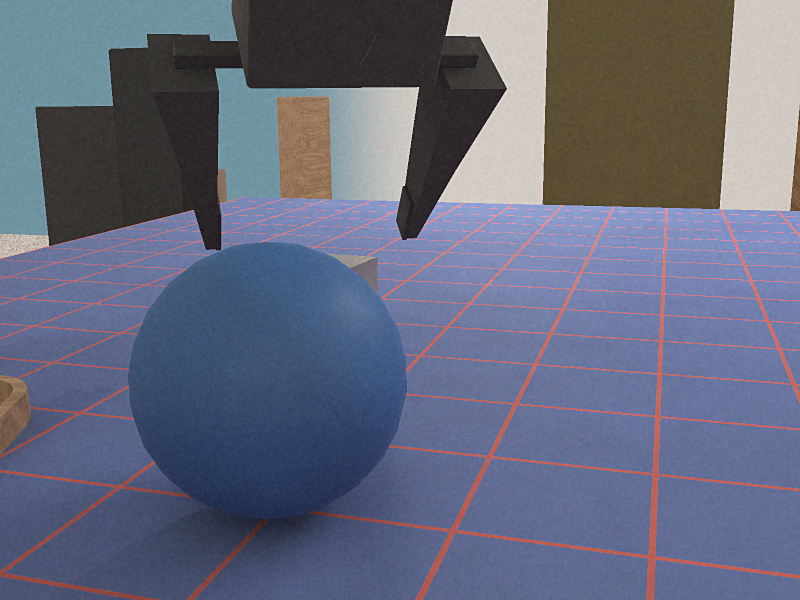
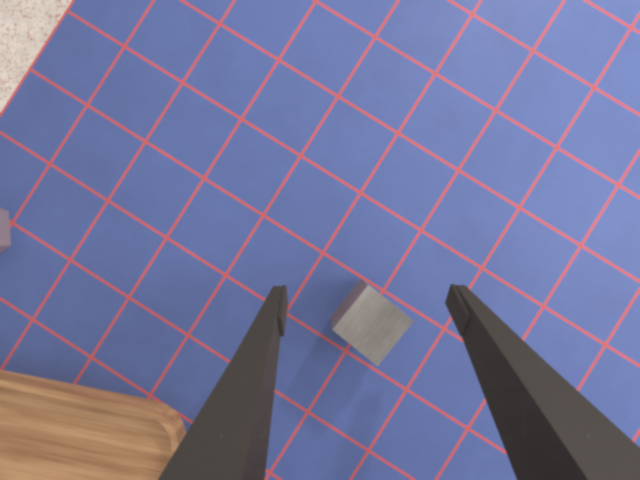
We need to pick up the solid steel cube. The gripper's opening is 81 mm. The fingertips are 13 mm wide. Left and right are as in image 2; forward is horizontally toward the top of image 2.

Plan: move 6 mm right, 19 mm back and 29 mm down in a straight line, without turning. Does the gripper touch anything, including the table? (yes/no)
no
